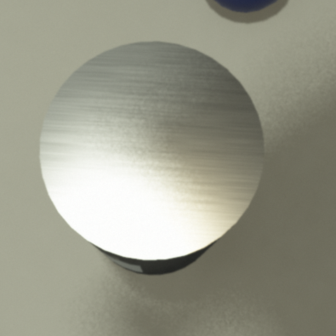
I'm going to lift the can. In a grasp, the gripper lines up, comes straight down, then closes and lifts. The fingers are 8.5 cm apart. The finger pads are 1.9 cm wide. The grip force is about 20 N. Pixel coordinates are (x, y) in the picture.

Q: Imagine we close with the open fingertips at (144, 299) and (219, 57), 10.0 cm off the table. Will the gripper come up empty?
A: No.
